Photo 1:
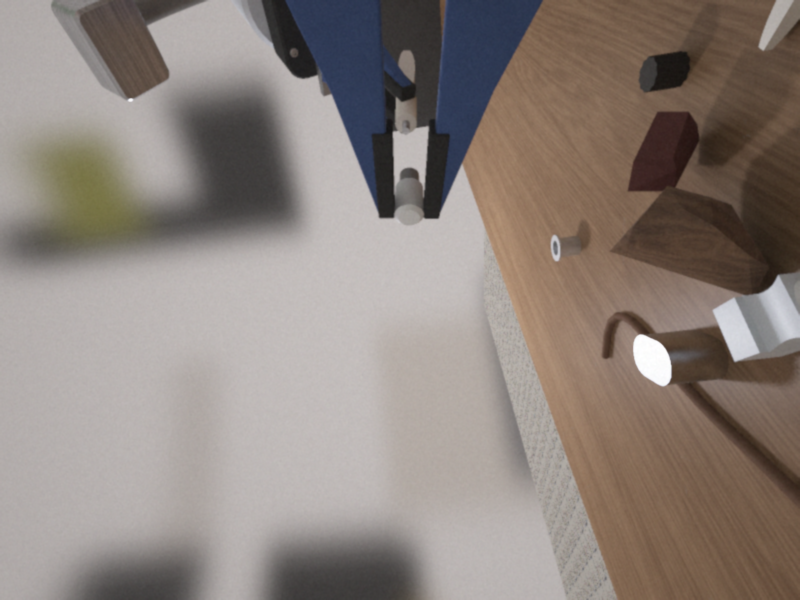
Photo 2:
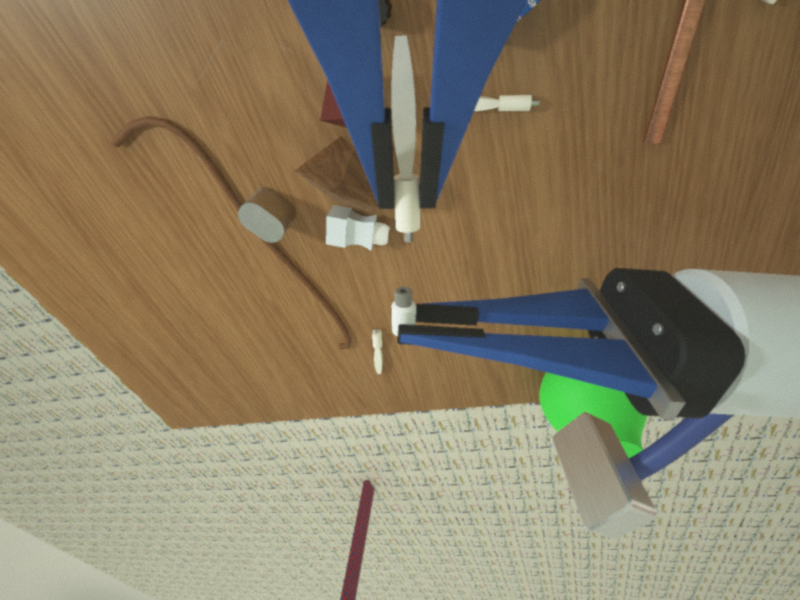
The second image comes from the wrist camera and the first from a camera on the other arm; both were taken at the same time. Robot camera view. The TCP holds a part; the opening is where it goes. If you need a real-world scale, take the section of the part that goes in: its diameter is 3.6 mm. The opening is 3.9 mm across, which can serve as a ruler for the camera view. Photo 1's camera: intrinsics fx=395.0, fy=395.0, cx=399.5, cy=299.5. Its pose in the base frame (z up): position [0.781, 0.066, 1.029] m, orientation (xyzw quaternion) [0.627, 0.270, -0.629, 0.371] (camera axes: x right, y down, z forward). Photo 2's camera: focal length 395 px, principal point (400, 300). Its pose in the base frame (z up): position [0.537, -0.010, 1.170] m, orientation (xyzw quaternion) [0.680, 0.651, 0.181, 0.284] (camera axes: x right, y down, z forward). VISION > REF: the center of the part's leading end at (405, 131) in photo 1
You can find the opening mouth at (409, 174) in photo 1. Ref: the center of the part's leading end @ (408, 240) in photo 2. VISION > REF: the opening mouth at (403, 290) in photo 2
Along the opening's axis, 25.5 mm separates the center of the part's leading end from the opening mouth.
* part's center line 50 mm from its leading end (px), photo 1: (406, 73)
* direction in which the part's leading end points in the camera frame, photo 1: [-0.01, 0.83, -0.56]
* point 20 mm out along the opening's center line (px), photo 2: (403, 250)
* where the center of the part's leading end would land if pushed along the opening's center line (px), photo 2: (408, 292)
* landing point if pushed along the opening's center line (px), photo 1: (405, 170)
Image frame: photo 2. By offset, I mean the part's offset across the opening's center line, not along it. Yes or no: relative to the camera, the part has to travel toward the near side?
No
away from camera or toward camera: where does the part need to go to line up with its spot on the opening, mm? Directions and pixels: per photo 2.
away from camera, 2 mm
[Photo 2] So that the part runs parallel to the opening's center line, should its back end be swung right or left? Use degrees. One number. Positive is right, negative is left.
2
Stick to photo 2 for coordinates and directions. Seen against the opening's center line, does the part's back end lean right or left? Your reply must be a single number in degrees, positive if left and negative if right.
2
